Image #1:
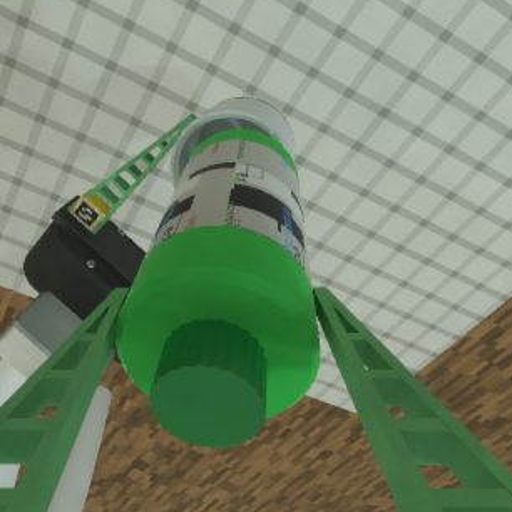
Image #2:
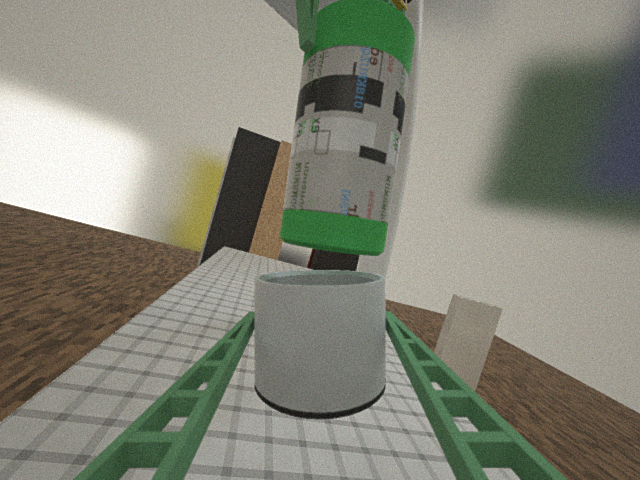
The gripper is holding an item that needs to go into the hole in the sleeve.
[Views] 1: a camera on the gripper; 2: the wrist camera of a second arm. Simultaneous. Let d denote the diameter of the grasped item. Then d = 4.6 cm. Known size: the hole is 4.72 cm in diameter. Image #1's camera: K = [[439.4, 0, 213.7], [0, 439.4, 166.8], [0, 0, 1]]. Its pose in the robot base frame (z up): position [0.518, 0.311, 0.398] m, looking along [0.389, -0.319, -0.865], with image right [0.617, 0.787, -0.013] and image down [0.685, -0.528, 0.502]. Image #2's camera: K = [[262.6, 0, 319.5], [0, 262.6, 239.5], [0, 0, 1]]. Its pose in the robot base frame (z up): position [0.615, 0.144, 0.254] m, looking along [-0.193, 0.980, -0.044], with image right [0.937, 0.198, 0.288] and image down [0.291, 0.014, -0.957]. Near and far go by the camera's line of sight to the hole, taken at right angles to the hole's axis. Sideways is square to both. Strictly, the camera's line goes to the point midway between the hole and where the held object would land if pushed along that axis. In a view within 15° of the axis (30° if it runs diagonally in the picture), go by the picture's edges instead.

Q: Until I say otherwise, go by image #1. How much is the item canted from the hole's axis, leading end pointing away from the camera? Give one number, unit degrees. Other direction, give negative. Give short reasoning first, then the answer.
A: If it were straight, the item would be seen about 20° from end-on
It's seen about 26° from end-on
Its tail end leans 26 - 20 = 6° farther from the camera, so its leading end points closer to the camera
Final answer: -6

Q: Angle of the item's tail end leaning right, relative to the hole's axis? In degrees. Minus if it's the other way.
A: 7

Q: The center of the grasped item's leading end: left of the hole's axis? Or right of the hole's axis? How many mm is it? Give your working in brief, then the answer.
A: Leading end at [241, 181], hole at [229, 171]
Gap along the axis ≈ 11.9 mm
Pushed straight in, it lands at [244, 172]
Its miss has a component of 13.8 px right
Scale that way ≈ 2.31 px/mm
Offset = 13.8 / 2.31 = 6.0 mm
Final answer: 6.0 mm right

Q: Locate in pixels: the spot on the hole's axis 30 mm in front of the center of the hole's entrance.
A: [216, 195]

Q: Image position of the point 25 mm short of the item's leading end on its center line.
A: [236, 211]

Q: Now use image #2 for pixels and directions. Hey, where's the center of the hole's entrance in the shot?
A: [319, 276]

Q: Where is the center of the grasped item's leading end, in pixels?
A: [330, 248]

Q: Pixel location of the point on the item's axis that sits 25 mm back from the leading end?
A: [338, 192]

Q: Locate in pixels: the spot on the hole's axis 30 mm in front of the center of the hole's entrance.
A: [319, 205]

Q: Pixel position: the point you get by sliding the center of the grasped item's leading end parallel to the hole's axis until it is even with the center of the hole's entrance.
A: [330, 274]

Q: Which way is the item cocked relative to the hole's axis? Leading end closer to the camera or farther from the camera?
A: farther

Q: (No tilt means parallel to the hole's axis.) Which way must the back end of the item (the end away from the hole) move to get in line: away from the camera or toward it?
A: Away from the camera
